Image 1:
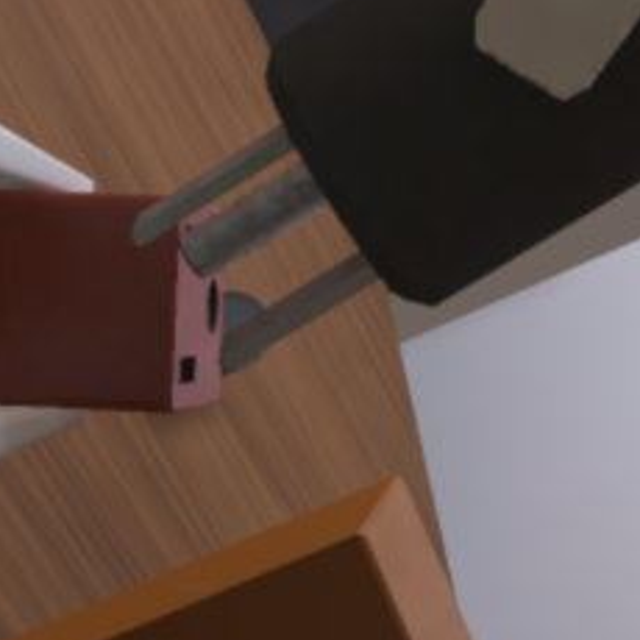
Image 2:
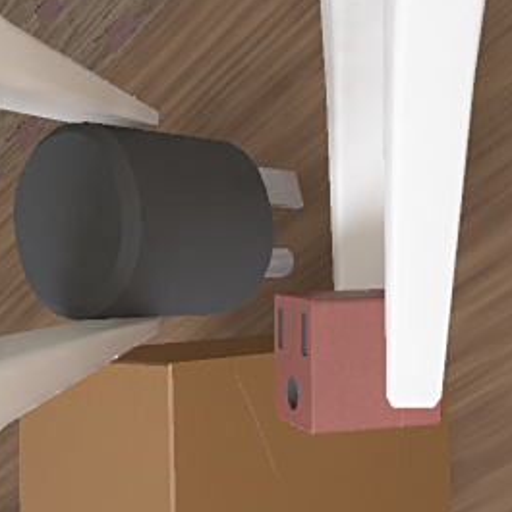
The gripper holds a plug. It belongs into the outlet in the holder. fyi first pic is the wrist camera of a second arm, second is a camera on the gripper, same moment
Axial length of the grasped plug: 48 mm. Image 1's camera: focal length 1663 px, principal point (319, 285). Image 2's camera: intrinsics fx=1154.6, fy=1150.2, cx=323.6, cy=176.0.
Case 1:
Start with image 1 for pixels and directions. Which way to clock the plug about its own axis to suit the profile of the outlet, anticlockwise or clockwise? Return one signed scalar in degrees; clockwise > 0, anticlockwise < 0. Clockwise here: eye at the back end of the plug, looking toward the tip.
19
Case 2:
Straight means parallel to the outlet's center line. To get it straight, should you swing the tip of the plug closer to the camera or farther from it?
closer
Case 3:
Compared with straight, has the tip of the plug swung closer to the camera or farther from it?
farther
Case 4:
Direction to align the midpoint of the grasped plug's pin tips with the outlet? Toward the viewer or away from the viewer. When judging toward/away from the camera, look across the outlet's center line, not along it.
away
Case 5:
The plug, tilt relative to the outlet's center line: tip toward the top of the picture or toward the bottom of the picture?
down
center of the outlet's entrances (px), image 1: (201, 305)
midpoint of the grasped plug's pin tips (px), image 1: (184, 277)
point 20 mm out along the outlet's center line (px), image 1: (399, 313)
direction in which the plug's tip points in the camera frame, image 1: [-0.84, 0.52, 0.15]
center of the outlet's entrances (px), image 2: (292, 360)
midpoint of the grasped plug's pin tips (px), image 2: (276, 230)
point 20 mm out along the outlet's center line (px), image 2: (181, 366)
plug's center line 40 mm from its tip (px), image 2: (106, 221)
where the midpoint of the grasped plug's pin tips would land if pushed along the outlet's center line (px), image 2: (294, 229)
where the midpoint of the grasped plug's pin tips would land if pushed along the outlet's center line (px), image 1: (147, 276)
